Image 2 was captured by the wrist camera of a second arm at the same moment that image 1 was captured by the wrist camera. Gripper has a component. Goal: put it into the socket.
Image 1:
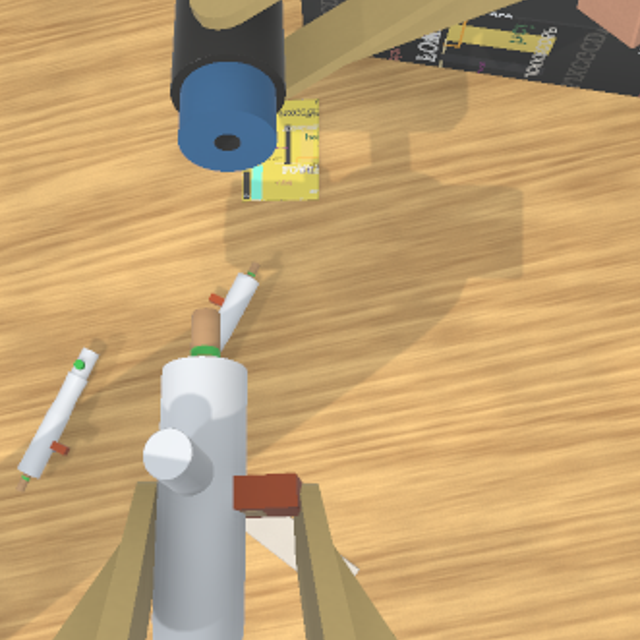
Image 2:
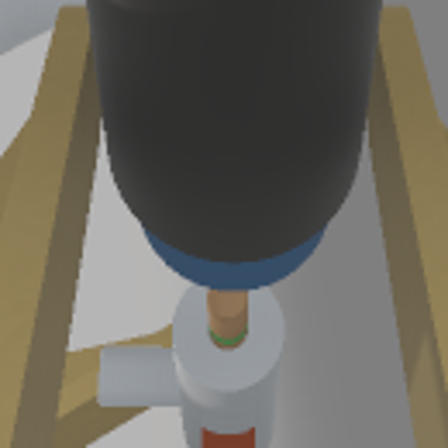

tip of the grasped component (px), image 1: (206, 313)
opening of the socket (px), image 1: (227, 142)
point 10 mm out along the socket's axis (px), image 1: (226, 201)
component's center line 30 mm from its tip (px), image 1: (199, 569)
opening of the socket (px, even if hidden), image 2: (234, 188)
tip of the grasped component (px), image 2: (227, 296)
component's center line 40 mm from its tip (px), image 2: (228, 437)
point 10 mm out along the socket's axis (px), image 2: (234, 244)
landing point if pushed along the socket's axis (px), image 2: (226, 156)
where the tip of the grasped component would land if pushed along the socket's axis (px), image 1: (210, 142)
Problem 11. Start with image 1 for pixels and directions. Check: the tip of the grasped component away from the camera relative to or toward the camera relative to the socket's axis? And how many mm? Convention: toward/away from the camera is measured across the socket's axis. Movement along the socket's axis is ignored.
away, 0.1 mm
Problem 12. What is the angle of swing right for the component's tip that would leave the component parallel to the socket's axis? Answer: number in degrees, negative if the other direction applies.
0
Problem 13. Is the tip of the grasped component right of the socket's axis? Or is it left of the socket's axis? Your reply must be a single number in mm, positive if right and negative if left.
-2.4
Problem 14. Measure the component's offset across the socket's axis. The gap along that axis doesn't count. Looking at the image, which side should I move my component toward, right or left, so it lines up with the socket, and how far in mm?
Right, 2.4 mm
